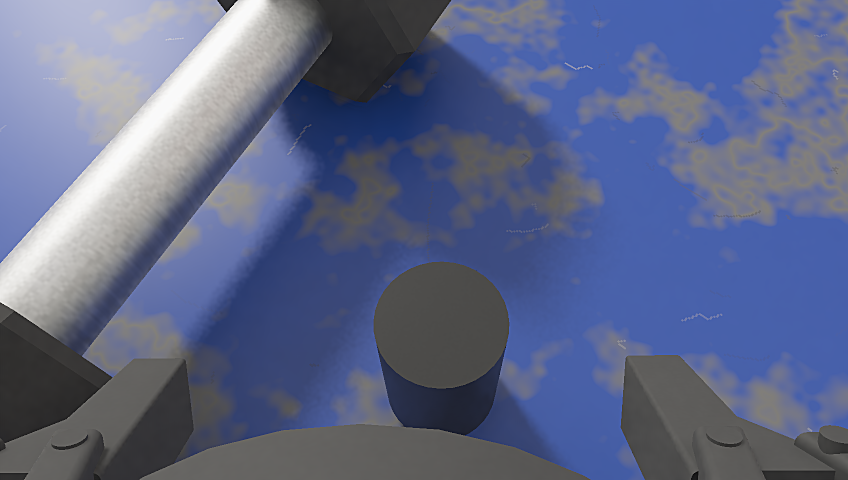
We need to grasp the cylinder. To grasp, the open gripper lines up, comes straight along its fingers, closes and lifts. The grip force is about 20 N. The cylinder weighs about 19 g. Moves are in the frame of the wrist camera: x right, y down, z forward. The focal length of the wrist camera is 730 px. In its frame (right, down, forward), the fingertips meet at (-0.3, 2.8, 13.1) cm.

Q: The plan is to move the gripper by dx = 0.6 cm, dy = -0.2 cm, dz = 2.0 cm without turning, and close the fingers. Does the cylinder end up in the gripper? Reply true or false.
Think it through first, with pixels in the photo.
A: Open fingertips: (249, 367) and (624, 365)
Their height above the table: 2.3 cm
Way in: clear.
The fingers overlap it by 1.9 cm from their tips.
Width at the pads: 2.5 cm
Once gripped, the pads press on it head-on.
Weight: about 19 g
Center of mass: (441, 357)
The pads can hold that.
Answer: true
